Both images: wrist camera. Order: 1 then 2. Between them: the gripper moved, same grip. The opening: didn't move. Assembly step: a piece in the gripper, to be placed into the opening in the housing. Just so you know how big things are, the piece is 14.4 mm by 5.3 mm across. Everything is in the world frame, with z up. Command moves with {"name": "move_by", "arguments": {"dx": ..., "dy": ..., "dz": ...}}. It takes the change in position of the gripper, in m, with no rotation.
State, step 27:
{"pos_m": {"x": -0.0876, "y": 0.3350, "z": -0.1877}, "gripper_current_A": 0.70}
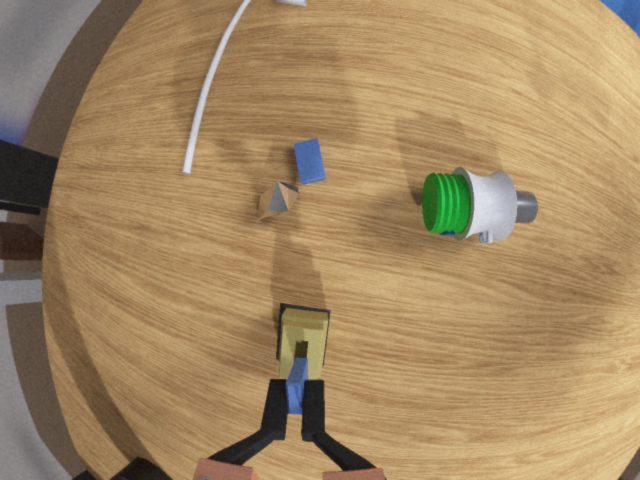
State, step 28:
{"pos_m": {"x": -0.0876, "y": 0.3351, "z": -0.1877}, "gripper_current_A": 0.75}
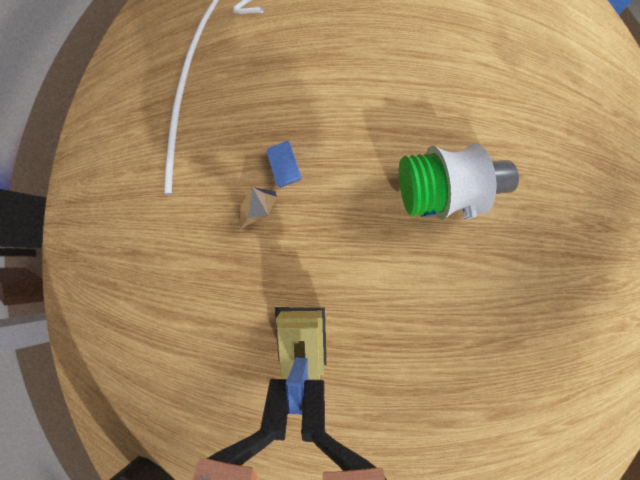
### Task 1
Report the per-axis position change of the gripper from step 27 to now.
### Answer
{"x": 0.0000, "y": 0.0001, "z": 0.0000}
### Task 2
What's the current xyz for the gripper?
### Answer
{"x": -0.0876, "y": 0.3351, "z": -0.1877}
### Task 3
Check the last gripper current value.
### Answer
0.75 A
